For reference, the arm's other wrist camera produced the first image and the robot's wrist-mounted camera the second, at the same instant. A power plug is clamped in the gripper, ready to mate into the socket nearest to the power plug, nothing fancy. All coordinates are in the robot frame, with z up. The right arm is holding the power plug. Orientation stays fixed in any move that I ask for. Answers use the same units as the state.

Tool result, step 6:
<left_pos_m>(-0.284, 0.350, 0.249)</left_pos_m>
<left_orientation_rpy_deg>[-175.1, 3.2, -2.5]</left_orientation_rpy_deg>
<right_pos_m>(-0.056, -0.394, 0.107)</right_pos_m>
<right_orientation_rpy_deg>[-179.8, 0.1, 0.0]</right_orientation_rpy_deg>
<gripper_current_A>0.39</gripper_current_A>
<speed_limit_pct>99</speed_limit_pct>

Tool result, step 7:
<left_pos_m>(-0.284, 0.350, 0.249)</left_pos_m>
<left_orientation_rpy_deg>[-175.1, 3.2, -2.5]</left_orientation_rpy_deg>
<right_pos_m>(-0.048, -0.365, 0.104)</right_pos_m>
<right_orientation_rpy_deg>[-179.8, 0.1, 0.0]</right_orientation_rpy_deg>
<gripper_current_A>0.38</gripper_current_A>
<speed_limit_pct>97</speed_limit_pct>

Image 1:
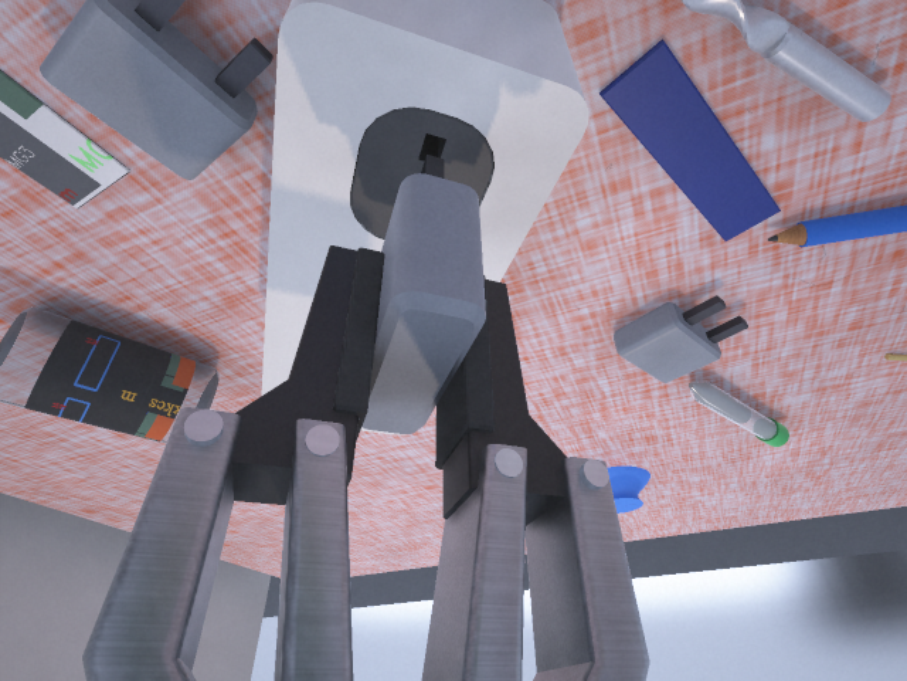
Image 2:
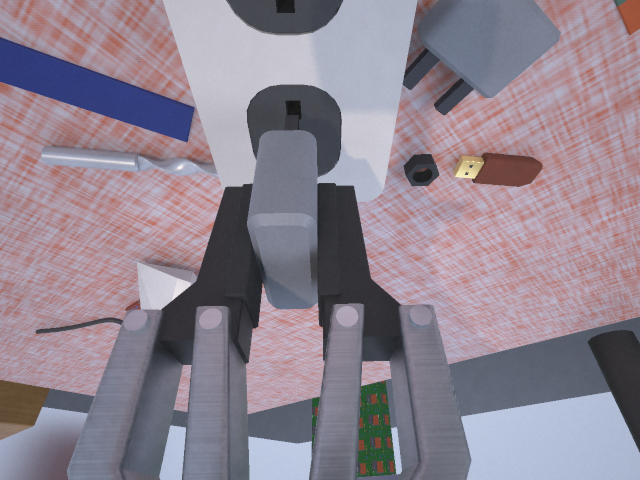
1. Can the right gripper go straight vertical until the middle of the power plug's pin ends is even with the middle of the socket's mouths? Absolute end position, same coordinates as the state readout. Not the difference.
(-0.048, -0.365, 0.097)
